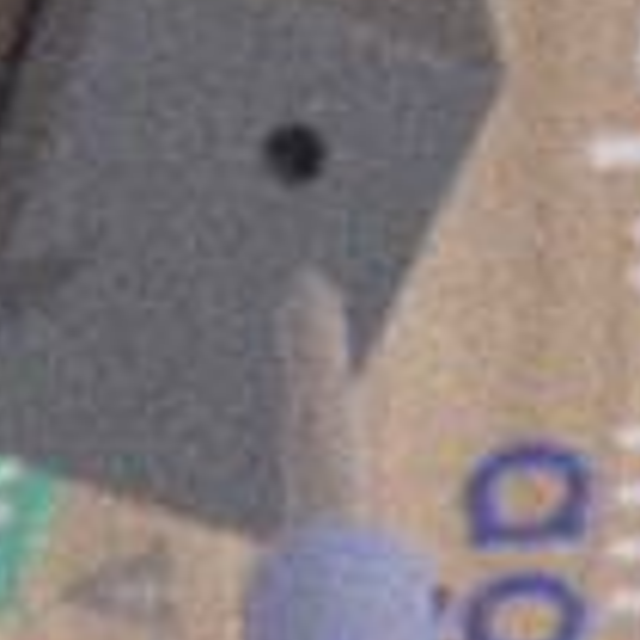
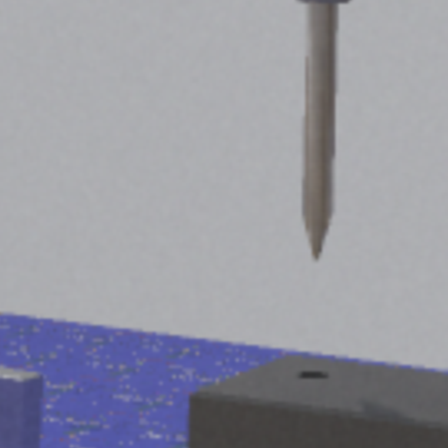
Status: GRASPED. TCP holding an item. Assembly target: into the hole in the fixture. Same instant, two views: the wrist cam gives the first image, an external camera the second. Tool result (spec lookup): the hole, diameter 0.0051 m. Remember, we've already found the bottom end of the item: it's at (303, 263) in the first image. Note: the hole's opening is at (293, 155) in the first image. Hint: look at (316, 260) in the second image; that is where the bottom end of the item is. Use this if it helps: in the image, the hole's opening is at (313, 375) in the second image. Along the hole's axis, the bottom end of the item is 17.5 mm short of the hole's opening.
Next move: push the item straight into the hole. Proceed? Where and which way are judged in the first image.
Yes. It's lined up and straight, so guide it straight in.
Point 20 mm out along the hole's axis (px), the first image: (303, 282)
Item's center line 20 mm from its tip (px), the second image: (319, 129)
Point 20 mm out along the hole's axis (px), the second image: (317, 243)
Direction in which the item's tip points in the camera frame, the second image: [-0.02, 1.00, -0.05]
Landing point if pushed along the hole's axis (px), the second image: (312, 375)
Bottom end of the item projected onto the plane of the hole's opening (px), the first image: (294, 153)
